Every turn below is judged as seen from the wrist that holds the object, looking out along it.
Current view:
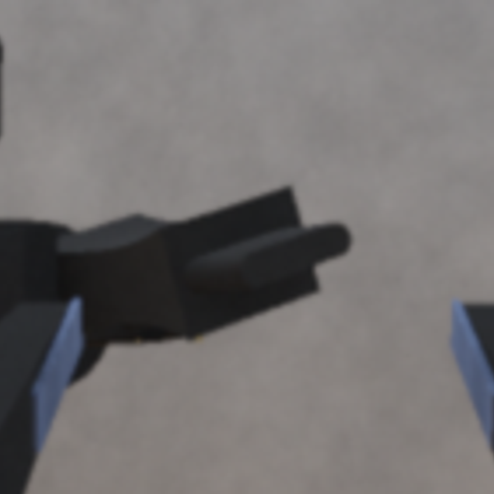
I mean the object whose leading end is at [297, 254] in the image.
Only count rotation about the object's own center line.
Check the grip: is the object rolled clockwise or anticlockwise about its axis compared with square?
clockwise

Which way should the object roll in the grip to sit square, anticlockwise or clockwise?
anticlockwise
